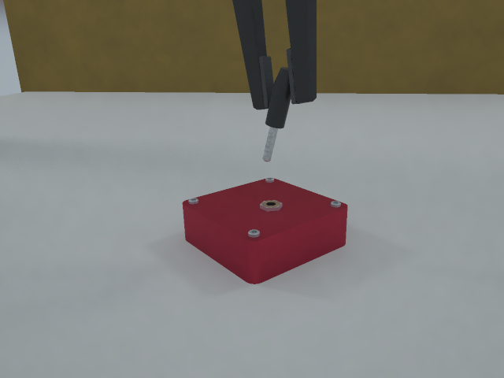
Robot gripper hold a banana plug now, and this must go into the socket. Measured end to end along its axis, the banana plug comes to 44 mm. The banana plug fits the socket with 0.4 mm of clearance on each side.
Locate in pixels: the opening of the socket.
(271, 204)
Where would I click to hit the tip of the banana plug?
(266, 160)
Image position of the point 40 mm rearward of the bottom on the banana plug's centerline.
(285, 77)
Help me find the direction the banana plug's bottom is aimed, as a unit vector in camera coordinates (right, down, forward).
[-0.19, 0.88, 0.44]
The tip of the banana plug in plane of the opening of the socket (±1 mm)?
No
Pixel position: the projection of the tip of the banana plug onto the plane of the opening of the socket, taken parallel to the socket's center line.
(266, 202)
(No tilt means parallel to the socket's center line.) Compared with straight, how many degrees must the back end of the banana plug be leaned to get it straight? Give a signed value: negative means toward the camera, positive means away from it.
+7°
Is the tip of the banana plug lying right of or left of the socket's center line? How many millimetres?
Left, 2.0 mm
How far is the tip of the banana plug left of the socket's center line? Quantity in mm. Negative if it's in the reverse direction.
+2.0
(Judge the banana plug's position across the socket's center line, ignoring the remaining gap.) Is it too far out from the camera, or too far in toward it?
Too far out from the camera, 2.0 mm.
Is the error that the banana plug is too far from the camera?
Yes
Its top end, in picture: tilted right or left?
right
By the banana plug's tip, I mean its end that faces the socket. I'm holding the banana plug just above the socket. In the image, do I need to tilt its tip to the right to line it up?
Yes
